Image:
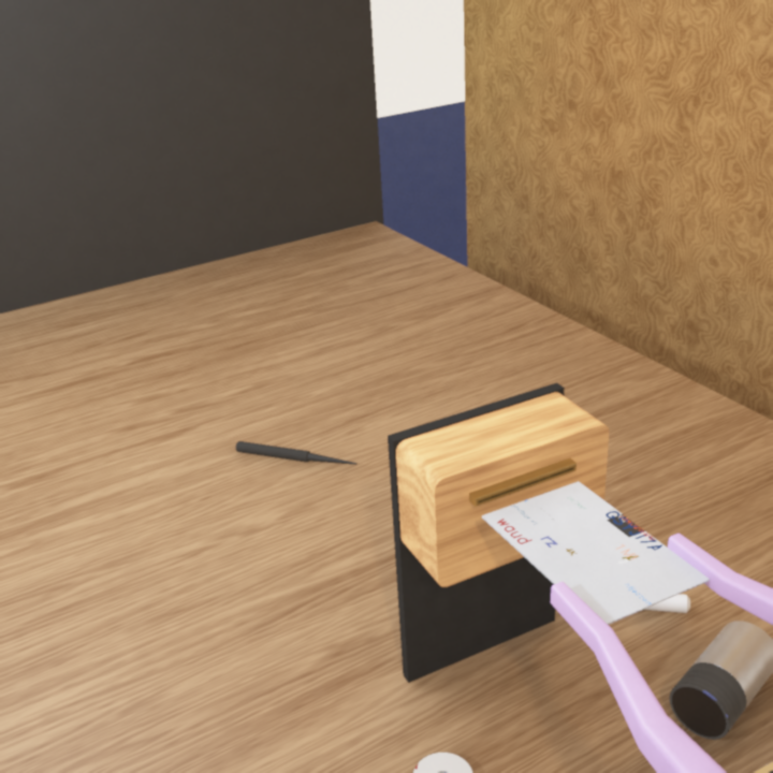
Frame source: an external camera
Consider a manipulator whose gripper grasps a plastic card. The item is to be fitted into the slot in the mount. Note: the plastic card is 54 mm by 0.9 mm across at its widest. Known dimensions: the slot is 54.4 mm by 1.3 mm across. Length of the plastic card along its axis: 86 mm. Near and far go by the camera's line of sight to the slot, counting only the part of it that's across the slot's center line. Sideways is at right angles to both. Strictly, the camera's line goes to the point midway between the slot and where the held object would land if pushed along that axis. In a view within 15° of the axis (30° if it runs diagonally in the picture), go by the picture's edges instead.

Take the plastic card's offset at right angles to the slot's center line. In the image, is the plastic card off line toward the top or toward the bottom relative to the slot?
Toward the bottom

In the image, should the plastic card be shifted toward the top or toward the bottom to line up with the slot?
Toward the top

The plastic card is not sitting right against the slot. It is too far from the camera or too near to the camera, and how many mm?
Too near to the camera, by 3.0 mm.

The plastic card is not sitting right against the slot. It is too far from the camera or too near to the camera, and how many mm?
Too near to the camera, by 3.0 mm.

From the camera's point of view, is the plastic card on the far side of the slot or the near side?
The near side
